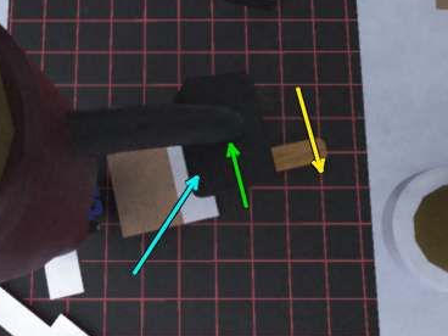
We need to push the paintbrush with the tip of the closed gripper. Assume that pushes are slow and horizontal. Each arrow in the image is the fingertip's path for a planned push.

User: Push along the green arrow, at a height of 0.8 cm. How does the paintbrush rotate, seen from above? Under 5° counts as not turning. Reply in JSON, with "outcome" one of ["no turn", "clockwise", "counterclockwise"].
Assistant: {"outcome": "counterclockwise"}
